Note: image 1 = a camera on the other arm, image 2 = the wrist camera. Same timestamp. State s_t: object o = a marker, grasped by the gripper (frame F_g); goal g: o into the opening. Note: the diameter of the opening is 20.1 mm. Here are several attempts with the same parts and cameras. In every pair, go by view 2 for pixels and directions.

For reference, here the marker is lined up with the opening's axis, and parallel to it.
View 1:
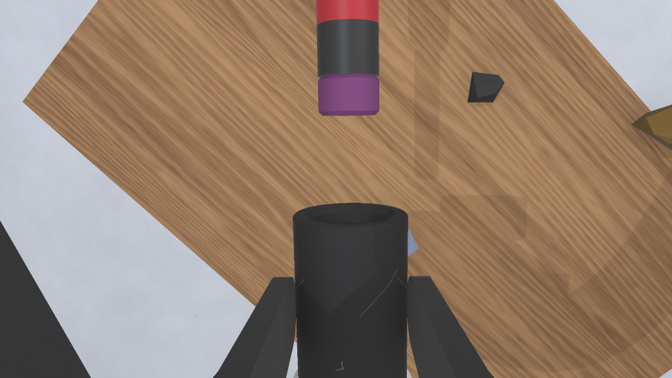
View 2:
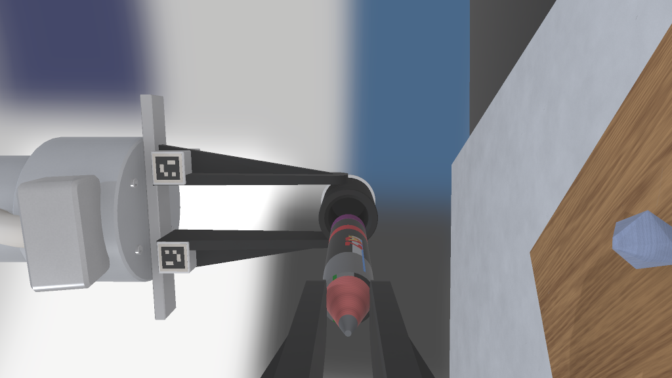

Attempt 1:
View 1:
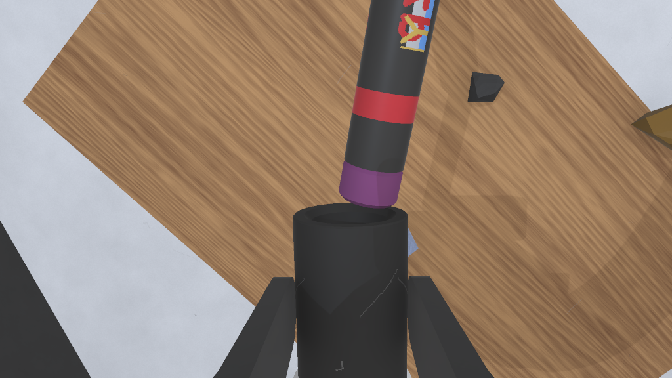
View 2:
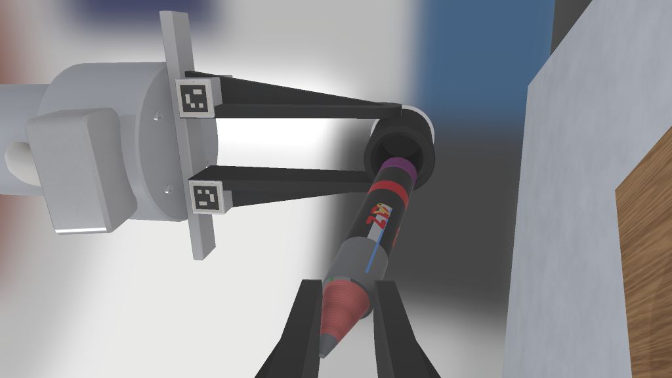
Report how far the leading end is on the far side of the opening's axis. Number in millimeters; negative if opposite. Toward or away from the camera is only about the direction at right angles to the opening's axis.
4.3

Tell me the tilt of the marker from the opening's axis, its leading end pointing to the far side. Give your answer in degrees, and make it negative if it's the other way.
-11

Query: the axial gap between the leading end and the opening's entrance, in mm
3.7

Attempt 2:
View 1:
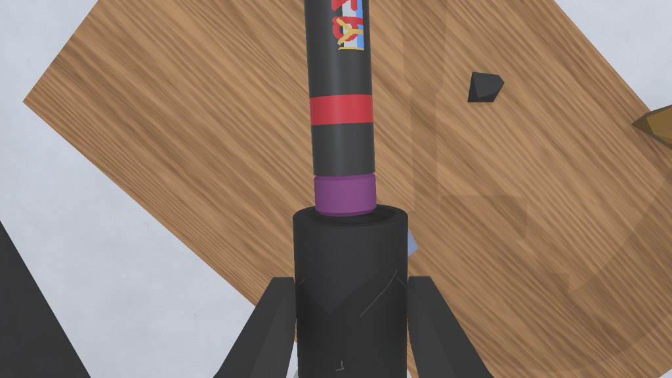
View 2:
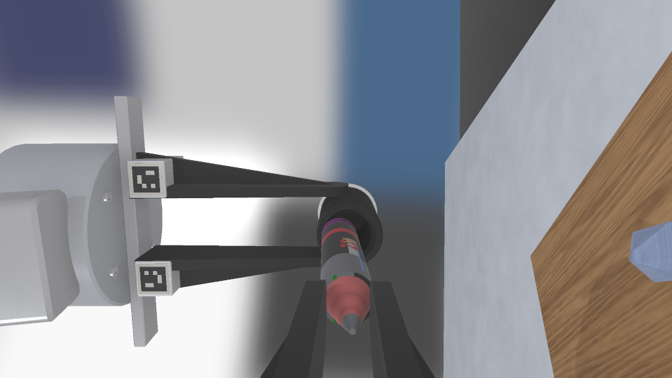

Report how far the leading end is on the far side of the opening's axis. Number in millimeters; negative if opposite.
-1.2

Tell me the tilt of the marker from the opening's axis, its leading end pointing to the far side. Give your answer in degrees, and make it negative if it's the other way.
2

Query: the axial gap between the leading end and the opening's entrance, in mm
1.6

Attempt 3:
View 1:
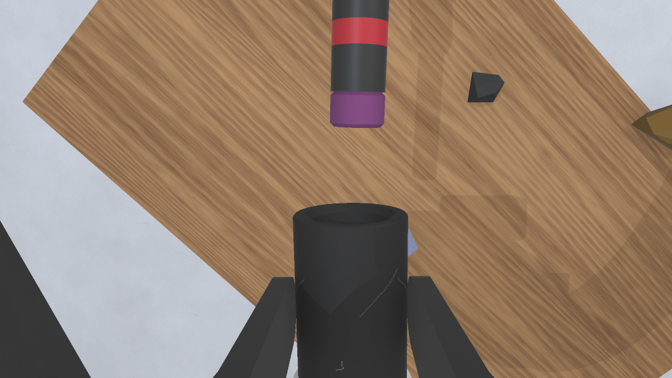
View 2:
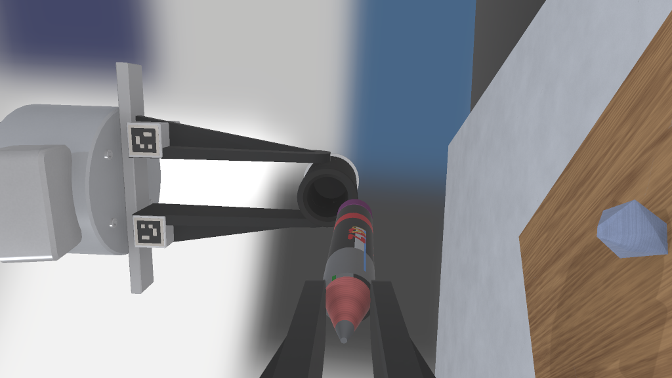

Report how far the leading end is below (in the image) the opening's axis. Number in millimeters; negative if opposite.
2.6

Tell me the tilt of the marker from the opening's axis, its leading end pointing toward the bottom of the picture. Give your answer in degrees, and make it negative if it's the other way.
-2

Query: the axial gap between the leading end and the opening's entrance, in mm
21.7

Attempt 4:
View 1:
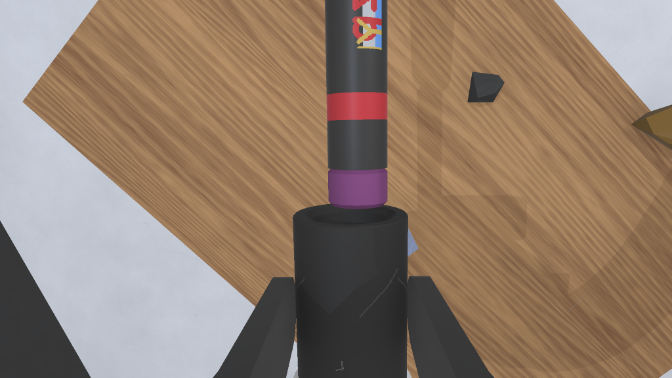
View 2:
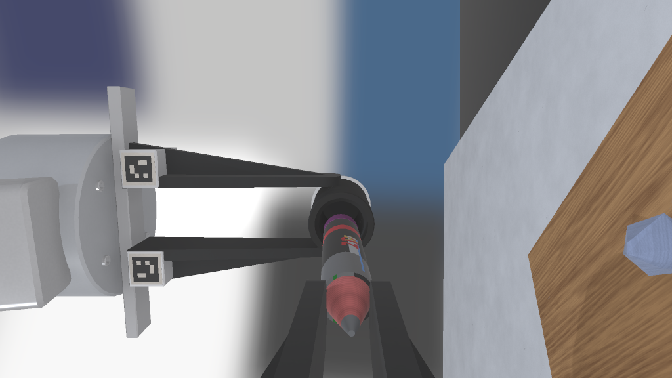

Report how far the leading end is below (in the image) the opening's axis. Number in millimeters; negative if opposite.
2.0

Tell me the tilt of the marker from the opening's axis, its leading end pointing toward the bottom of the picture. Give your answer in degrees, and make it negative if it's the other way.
0

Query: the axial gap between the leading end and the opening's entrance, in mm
2.4

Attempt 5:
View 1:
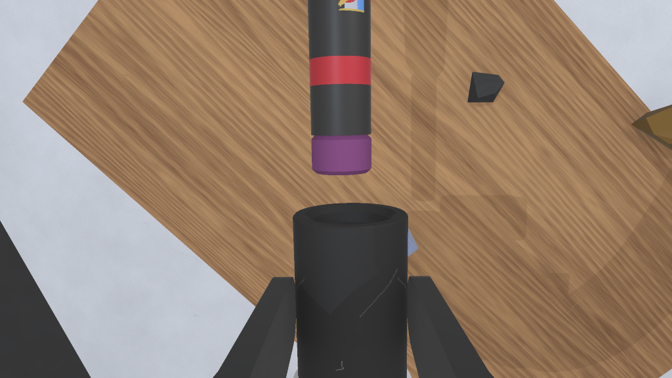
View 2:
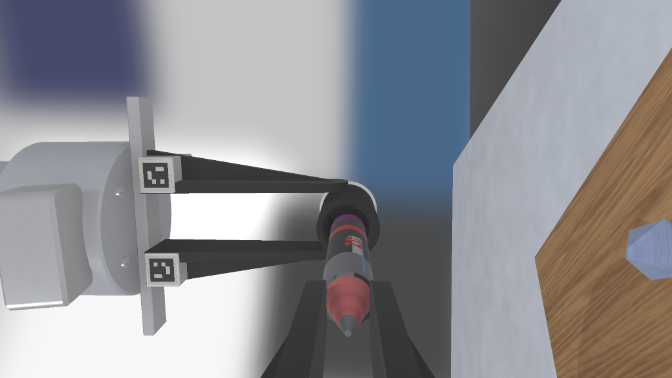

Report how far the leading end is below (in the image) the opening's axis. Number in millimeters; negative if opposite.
-2.0

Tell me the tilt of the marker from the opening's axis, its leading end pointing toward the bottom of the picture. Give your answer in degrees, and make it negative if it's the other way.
0

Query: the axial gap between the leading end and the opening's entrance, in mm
10.6
